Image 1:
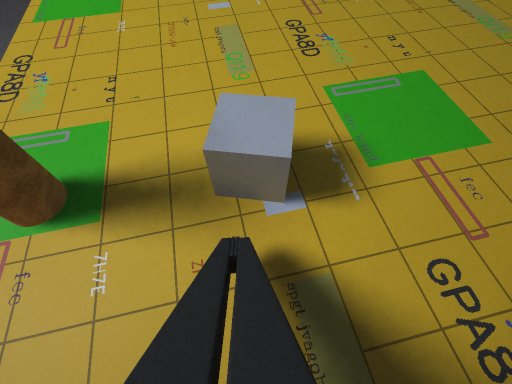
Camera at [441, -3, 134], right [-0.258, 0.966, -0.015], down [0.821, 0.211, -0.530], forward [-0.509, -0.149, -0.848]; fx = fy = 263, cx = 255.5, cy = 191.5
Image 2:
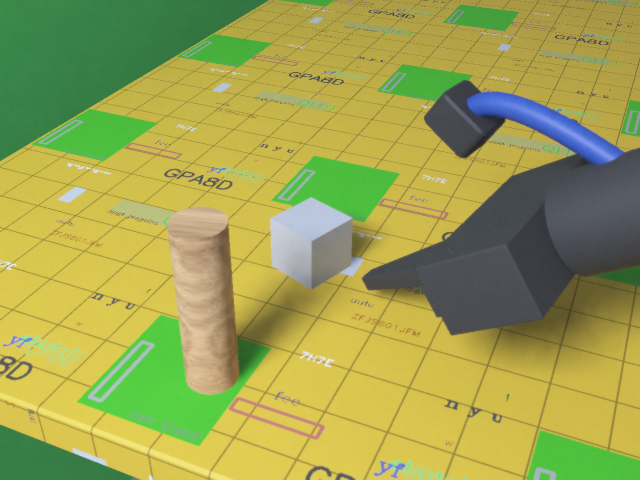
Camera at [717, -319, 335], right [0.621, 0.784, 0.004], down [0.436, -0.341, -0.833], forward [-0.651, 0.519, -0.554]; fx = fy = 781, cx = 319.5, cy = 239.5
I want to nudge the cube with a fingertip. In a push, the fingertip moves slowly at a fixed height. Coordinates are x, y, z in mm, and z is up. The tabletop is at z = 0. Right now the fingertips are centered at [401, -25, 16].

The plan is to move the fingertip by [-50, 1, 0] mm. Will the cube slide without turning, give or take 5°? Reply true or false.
false

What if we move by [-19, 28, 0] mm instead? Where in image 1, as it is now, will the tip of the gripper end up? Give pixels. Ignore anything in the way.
[302, 223]

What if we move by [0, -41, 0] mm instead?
[157, 225]
